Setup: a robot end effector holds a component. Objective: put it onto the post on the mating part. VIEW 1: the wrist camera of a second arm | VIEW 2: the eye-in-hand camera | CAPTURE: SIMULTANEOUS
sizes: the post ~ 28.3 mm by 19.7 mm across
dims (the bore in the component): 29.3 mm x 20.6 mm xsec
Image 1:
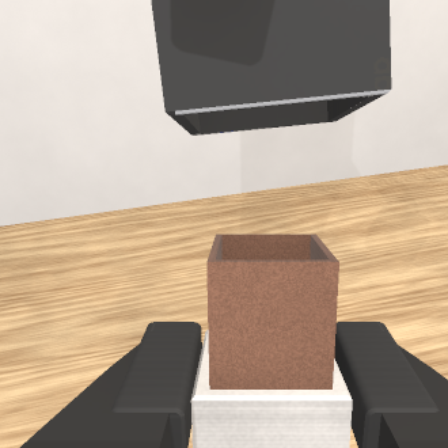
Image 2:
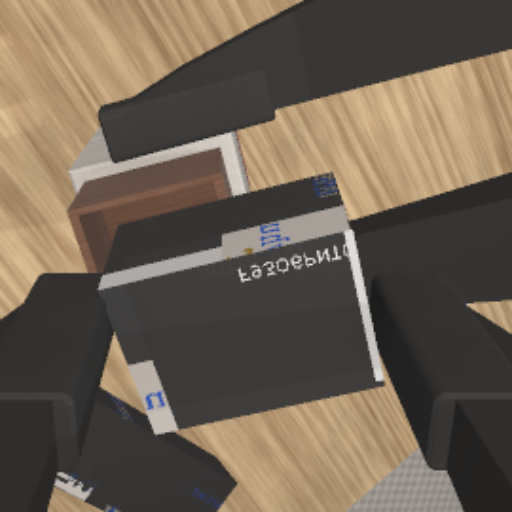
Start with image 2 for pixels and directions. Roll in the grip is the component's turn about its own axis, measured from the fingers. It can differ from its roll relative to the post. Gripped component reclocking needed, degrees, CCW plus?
-15.6°

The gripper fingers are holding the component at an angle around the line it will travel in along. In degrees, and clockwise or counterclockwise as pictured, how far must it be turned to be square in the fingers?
15.6 degrees, clockwise

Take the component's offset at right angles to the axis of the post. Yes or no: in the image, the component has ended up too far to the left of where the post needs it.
No

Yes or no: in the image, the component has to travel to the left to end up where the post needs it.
Yes

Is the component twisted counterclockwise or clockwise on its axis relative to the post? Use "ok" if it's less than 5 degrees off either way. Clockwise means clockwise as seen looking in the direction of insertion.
ok

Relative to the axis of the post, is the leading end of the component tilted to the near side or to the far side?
near side

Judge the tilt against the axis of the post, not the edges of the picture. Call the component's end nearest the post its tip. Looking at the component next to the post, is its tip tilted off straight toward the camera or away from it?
Its tip is tilted off toward the camera.

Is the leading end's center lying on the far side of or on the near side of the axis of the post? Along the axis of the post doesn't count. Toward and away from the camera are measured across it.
near side

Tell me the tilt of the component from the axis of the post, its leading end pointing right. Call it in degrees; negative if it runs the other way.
0.7
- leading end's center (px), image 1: (269, 118)
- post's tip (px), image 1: (269, 246)
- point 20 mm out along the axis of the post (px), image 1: (270, 122)
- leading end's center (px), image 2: (243, 268)
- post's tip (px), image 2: (158, 243)
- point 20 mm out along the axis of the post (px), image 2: (150, 285)
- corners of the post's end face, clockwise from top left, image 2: (66, 211), (221, 172), (247, 273), (100, 309)
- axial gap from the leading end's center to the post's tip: 19.8 mm
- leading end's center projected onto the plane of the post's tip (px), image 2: (239, 228)
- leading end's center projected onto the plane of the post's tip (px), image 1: (267, 263)

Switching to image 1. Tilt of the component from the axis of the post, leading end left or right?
right
